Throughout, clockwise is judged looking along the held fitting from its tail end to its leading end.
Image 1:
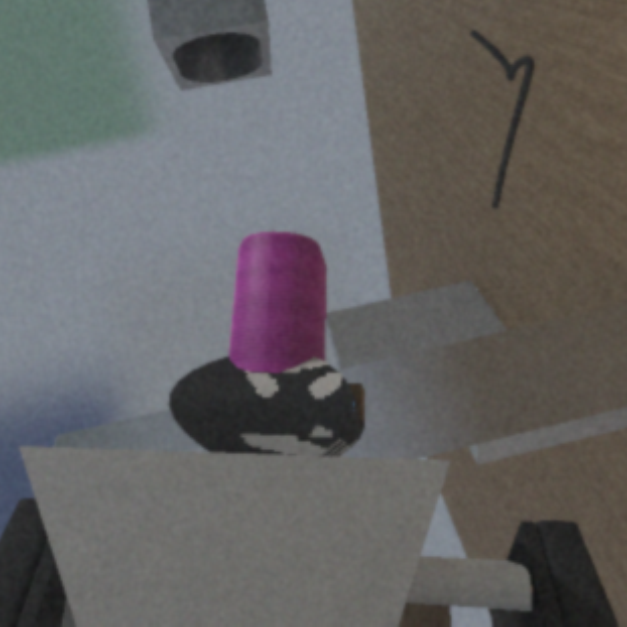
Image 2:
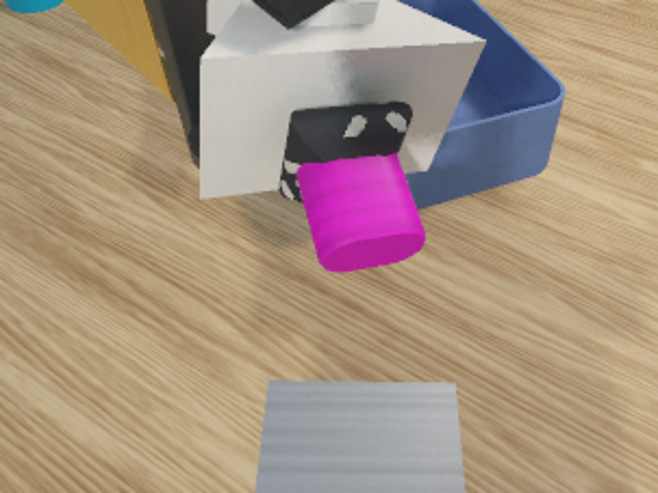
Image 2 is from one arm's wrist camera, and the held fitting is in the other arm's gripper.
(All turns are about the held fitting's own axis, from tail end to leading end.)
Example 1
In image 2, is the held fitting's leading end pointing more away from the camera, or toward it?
toward

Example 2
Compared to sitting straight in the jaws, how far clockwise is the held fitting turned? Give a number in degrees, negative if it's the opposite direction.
-8
